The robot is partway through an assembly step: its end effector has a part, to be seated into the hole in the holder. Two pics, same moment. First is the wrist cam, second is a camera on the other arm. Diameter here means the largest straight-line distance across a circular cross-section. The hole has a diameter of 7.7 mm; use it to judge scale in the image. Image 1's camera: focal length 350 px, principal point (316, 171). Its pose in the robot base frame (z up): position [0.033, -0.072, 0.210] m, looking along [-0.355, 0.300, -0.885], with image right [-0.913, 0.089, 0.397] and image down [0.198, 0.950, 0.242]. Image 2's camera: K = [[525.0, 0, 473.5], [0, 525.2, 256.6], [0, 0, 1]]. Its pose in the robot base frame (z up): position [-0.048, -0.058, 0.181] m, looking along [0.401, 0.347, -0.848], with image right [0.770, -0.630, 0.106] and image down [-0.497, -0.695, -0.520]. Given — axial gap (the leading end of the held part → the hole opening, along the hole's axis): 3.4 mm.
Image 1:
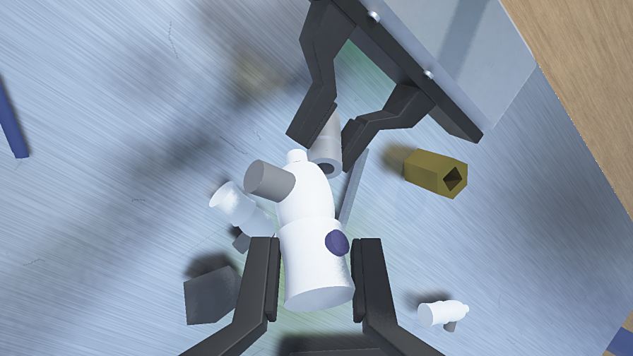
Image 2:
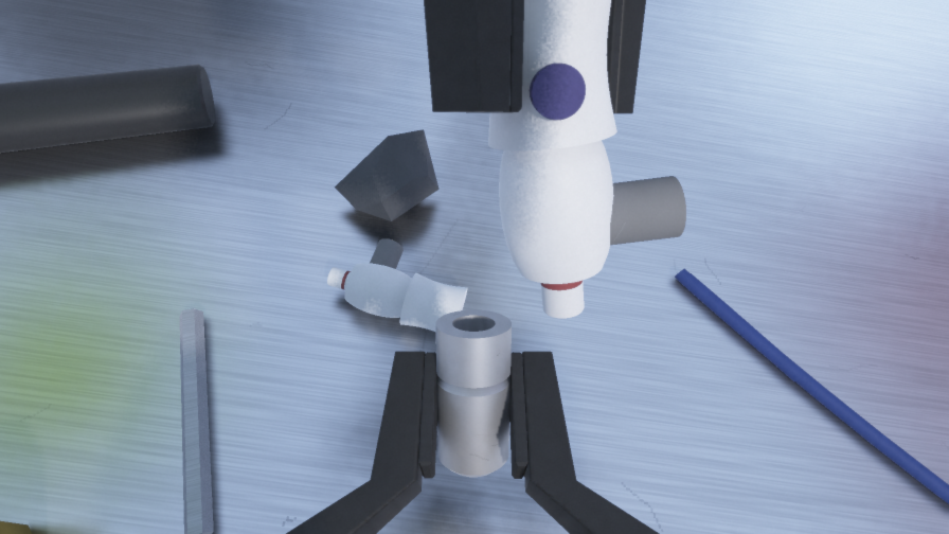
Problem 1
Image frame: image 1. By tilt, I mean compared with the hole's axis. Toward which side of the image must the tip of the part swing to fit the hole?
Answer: Right
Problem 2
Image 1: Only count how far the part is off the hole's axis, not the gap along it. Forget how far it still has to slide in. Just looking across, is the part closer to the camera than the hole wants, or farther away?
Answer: closer
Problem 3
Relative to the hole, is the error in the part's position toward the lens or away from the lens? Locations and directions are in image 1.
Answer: Toward the lens
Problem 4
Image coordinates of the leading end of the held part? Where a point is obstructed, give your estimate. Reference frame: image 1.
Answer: (296, 155)
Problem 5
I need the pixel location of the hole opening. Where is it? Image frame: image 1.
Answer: (324, 169)
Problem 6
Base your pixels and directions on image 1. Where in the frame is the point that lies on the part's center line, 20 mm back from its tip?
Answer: (304, 205)
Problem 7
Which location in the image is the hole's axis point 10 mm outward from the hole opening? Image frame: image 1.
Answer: (324, 191)
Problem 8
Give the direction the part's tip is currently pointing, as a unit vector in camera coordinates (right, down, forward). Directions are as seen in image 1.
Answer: [-0.17, -0.79, 0.59]
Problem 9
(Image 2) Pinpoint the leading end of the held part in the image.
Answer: (563, 308)
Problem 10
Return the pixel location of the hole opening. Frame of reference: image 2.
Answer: (473, 323)
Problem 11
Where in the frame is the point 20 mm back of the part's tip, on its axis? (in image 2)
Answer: (555, 197)
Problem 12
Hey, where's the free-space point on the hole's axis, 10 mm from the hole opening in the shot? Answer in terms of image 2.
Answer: (473, 268)
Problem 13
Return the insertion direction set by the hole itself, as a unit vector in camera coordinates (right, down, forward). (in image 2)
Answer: [0.00, 0.97, 0.25]
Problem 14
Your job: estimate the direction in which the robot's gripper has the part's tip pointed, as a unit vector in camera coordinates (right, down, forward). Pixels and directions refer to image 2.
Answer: [0.13, 0.92, 0.37]
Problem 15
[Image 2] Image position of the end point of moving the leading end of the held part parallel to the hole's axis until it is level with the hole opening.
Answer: (562, 327)
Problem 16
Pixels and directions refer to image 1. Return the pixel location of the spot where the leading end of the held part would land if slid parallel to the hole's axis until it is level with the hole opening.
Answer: (296, 147)
